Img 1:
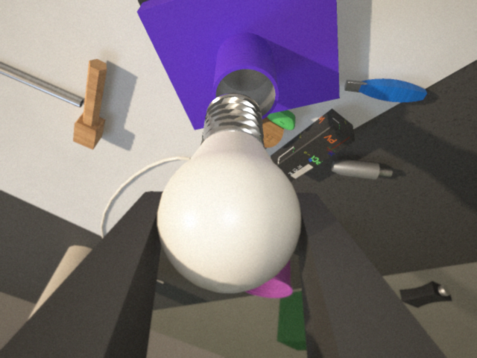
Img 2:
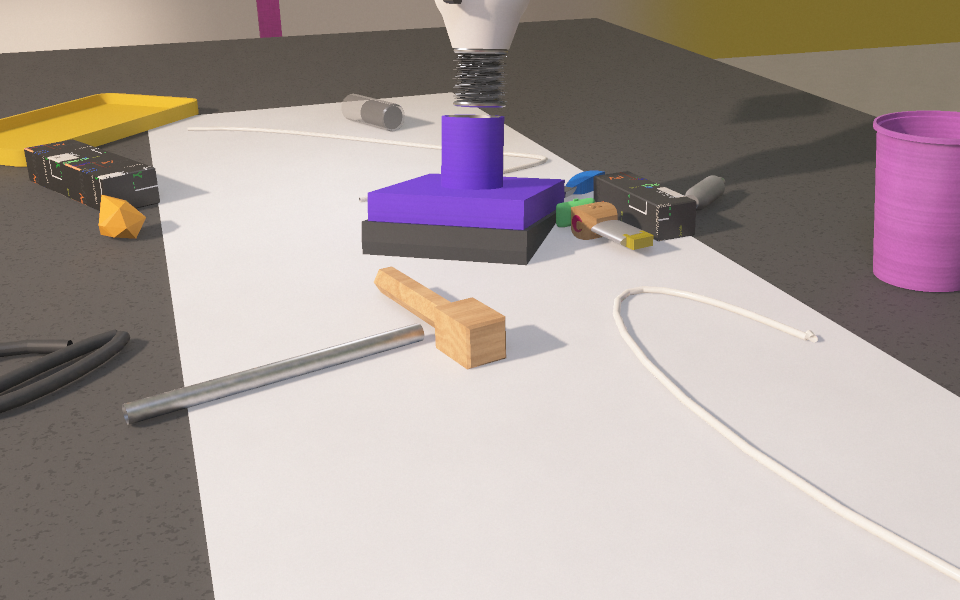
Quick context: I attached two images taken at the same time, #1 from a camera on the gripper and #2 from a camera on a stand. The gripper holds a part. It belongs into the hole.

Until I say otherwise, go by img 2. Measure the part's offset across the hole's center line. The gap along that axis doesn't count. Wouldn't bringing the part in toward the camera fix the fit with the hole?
No

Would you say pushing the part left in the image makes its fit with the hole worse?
No

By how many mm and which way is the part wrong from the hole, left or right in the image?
3.1 mm right
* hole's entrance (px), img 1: (245, 96)
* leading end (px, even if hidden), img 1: (233, 116)
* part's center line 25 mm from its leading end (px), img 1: (232, 154)
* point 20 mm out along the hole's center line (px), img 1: (245, 124)
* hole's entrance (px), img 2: (473, 116)
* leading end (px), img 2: (479, 106)
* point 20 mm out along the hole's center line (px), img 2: (473, 73)
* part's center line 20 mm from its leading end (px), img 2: (480, 62)
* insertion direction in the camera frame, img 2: [-0.01, 0.98, 0.22]
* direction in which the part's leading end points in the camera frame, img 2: [-0.02, 0.97, 0.23]
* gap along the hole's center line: 5.1 mm
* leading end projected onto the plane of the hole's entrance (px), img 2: (479, 117)
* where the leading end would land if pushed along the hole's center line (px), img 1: (234, 109)

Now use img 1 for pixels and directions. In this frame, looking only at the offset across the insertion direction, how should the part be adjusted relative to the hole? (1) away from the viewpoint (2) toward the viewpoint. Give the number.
2

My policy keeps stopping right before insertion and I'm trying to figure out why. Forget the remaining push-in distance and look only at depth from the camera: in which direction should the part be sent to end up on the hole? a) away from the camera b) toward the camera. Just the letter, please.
b
